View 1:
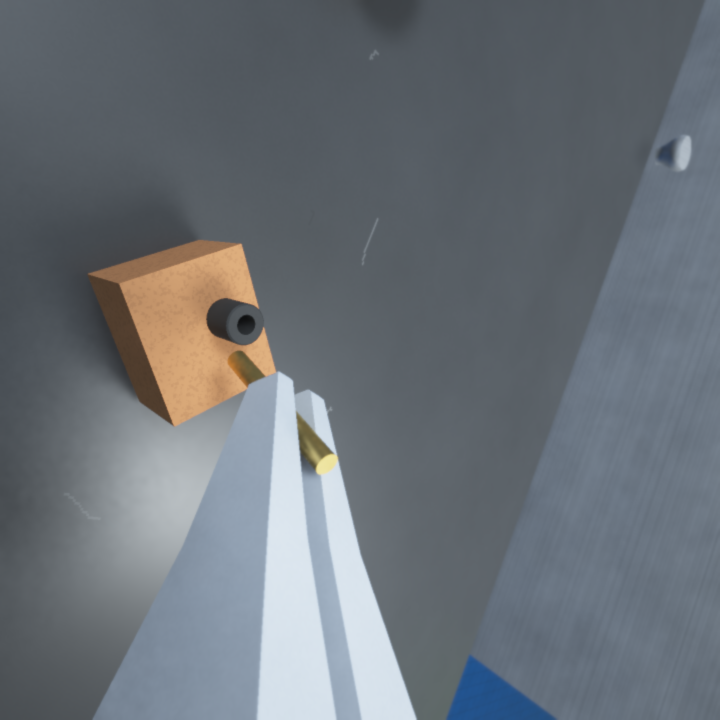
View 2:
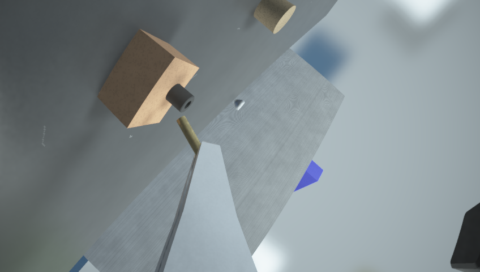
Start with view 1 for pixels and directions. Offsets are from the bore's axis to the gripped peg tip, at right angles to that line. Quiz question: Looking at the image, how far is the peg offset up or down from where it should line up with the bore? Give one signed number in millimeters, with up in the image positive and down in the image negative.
-8.7 mm
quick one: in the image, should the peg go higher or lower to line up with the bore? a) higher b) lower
a
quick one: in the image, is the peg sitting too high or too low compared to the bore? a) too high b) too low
b
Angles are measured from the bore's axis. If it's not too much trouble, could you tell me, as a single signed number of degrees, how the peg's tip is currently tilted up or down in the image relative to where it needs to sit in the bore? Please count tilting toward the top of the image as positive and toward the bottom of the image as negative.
+18°
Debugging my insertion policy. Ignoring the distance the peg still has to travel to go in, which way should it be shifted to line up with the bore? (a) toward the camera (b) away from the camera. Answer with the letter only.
b
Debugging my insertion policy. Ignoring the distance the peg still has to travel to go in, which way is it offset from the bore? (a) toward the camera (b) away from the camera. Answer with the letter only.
a
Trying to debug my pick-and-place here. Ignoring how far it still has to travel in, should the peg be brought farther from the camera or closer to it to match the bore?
Farther
